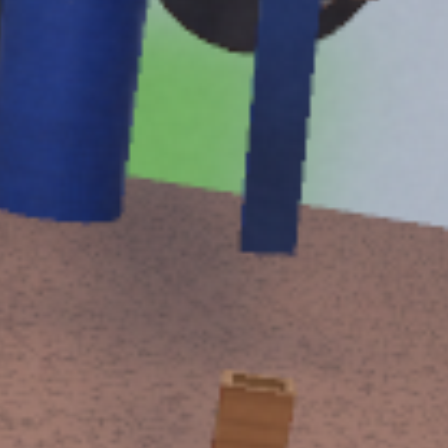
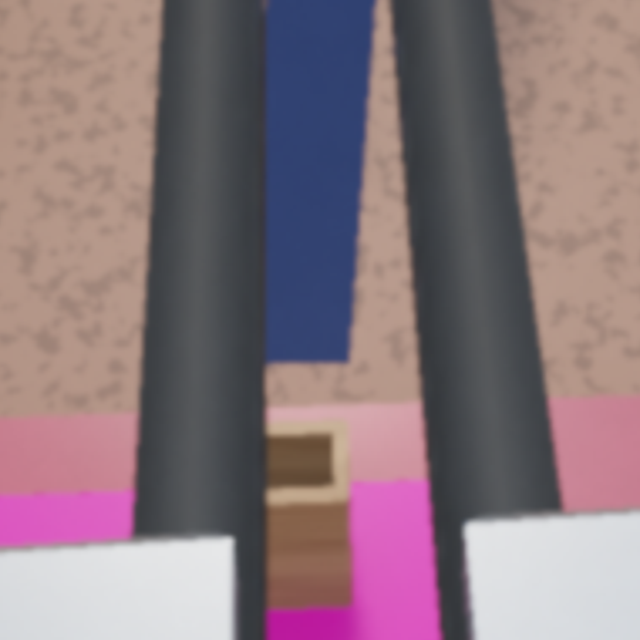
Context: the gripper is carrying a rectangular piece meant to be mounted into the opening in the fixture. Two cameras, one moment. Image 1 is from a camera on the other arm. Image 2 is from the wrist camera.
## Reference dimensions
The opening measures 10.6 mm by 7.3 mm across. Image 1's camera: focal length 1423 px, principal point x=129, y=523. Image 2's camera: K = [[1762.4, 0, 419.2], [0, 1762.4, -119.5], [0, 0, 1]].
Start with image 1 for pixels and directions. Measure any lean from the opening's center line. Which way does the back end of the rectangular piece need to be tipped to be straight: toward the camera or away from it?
The back end needs to be tipped away from the camera.
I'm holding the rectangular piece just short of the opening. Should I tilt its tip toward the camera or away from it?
Toward the camera.
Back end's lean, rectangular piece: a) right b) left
b
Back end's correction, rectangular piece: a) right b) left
a
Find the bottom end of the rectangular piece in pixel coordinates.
x=266, y=249
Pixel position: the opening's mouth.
x=259, y=382
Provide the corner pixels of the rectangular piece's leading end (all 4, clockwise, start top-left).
x=239, y=242, x=293, y=245, x=295, y=255, x=240, y=252
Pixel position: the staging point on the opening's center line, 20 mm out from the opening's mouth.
x=275, y=279
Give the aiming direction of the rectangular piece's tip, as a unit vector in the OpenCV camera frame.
[-0.05, 0.90, 0.44]
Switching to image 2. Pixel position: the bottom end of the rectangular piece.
x=303, y=338
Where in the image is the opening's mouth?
x=290, y=461
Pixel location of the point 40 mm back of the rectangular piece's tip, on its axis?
x=316, y=76
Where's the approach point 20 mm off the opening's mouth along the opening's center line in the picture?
x=283, y=366
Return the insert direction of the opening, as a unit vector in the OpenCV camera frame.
[0.00, 0.75, 0.66]
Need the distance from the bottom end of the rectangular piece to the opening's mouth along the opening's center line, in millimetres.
25.3 mm
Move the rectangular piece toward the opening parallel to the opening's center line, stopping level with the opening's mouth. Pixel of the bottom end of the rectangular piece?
x=311, y=460
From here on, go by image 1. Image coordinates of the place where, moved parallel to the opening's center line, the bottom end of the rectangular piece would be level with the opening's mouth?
x=246, y=380
